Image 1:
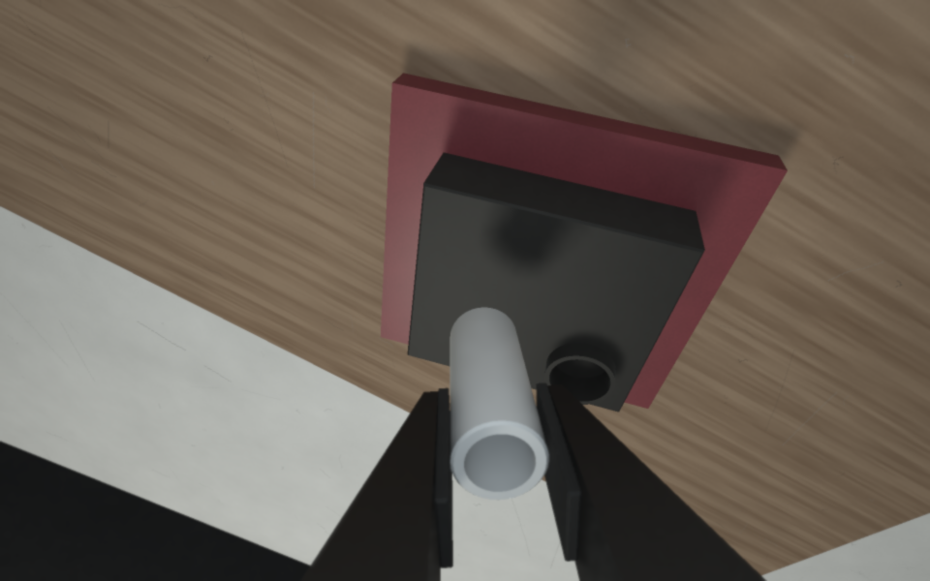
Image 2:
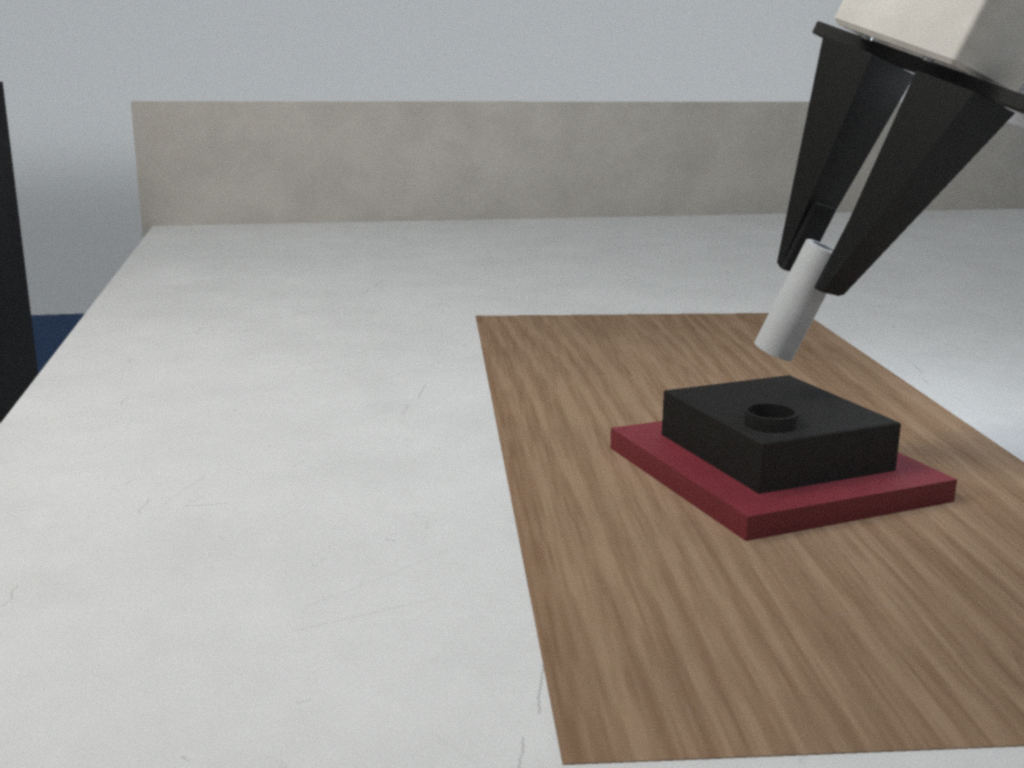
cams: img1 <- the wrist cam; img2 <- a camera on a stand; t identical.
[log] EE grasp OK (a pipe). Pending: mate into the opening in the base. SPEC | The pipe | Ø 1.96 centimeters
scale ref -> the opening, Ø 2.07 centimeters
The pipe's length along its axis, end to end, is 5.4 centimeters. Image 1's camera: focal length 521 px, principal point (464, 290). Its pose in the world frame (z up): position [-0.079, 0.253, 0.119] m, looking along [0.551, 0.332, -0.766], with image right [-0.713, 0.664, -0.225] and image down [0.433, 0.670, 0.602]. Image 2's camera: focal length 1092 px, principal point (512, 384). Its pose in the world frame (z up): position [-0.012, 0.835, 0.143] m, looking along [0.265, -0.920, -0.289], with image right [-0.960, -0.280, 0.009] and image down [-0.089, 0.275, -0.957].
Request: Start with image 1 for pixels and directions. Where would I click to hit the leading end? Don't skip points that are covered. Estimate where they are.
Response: (483, 337)
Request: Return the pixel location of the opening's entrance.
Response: (579, 381)
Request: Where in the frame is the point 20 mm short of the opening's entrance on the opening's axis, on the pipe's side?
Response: (575, 428)
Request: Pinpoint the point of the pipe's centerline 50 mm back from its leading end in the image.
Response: (498, 449)
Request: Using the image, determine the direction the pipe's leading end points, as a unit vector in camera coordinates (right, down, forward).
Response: [-0.03, -0.38, 0.93]
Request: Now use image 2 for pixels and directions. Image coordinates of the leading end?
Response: (773, 351)
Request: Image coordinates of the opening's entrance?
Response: (771, 410)
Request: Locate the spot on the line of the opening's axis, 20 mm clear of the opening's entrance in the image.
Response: (774, 367)
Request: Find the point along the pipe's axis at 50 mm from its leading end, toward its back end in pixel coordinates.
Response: (822, 256)
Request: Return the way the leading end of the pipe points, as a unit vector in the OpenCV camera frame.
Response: [-0.37, 0.87, 0.33]
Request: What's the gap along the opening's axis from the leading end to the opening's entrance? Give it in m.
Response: 0.0164 m
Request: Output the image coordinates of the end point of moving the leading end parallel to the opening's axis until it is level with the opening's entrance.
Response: (770, 384)
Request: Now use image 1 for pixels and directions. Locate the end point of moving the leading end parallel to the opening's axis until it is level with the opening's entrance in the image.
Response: (493, 303)
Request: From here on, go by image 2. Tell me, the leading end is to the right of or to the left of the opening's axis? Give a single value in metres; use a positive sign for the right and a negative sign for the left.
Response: -0.0013
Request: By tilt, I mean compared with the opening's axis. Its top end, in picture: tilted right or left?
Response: right
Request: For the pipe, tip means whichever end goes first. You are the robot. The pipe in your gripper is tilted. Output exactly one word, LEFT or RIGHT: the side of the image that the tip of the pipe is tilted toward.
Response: LEFT
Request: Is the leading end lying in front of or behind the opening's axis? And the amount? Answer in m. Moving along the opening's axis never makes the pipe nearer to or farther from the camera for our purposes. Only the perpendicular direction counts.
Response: behind, 0.0422 m
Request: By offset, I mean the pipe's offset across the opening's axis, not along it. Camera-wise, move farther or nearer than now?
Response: Nearer
